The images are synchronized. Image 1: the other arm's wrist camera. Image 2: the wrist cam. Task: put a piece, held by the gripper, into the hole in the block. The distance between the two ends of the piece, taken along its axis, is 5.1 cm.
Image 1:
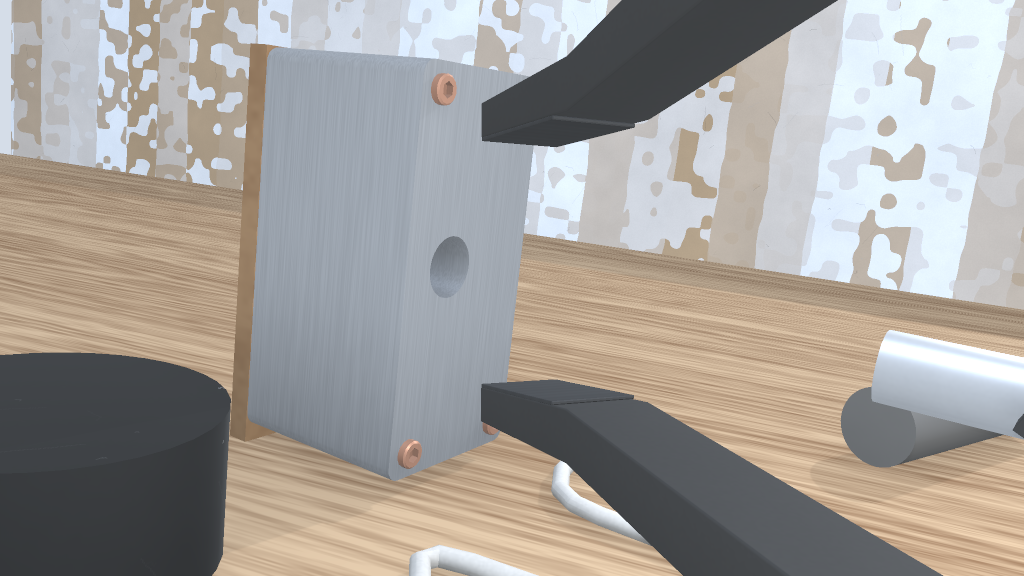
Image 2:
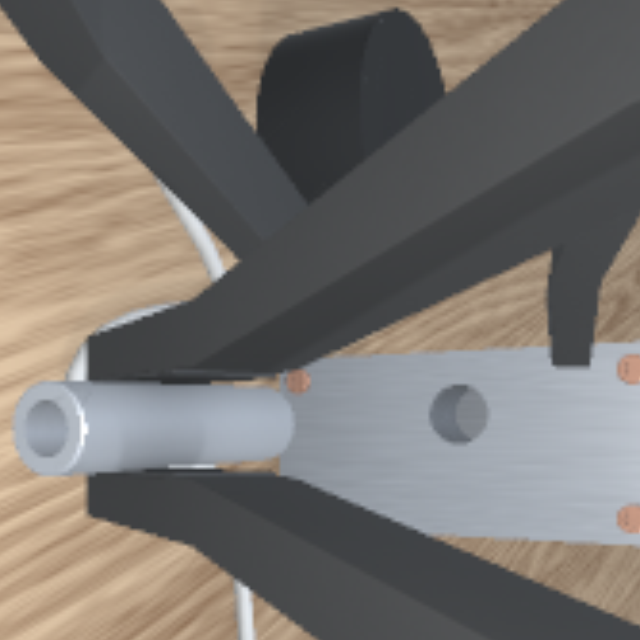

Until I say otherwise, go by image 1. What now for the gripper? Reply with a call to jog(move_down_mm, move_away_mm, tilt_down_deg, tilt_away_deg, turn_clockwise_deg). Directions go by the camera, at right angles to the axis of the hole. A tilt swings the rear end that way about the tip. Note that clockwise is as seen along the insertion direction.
jog(0.3, -0.8, 0, 0, 0)
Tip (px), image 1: (881, 365)
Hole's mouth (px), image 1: (450, 267)
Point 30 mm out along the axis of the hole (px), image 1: (573, 295)
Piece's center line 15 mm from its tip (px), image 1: (987, 390)
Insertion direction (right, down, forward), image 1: [-0.82, -0.19, 0.53]
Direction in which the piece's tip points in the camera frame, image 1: [-0.82, -0.19, 0.53]
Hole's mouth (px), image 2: (458, 414)
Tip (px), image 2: (261, 423)
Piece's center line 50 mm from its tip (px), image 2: (52, 428)
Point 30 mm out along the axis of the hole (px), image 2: (404, 415)
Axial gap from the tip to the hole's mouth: 86 mm
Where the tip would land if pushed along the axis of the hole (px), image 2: (458, 418)
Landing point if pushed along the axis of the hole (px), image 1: (452, 266)
